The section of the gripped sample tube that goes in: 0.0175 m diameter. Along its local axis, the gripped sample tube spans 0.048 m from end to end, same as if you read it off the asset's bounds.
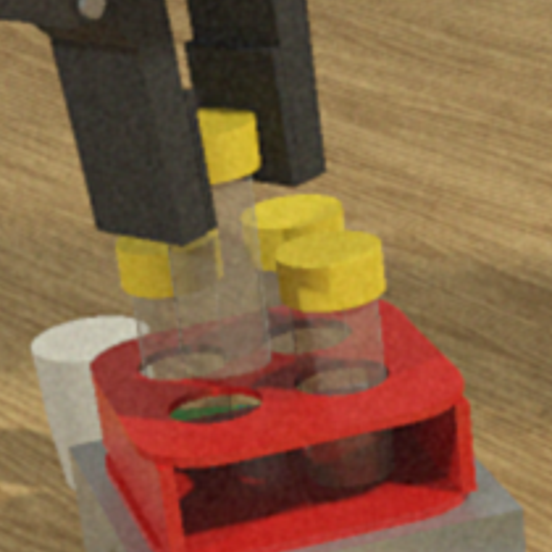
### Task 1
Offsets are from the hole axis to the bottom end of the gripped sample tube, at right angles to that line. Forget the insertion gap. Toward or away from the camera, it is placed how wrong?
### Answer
Too much toward the camera
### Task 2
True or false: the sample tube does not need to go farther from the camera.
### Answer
False
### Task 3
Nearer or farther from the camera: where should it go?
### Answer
farther
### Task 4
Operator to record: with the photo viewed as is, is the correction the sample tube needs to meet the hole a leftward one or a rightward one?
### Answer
Leftward
